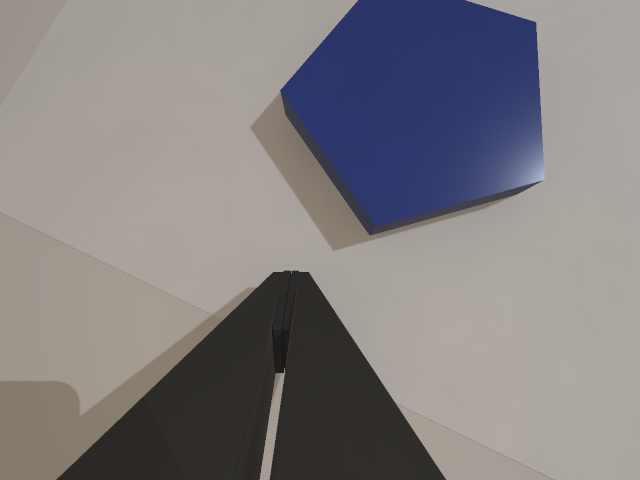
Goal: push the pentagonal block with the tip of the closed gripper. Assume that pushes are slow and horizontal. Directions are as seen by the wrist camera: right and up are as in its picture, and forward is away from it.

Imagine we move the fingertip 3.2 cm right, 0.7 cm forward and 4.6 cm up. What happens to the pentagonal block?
It slides along with almost no turn.

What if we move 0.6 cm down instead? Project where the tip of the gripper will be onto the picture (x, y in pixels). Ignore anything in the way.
(292, 309)
